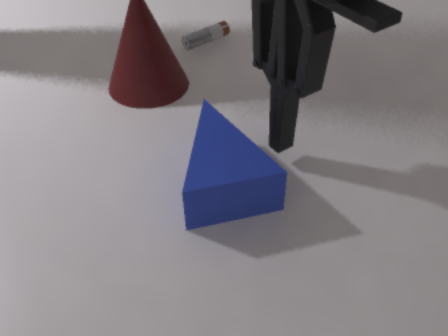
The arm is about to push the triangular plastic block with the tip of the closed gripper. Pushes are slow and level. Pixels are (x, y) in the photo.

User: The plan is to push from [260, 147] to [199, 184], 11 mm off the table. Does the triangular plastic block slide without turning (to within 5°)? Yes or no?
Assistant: No
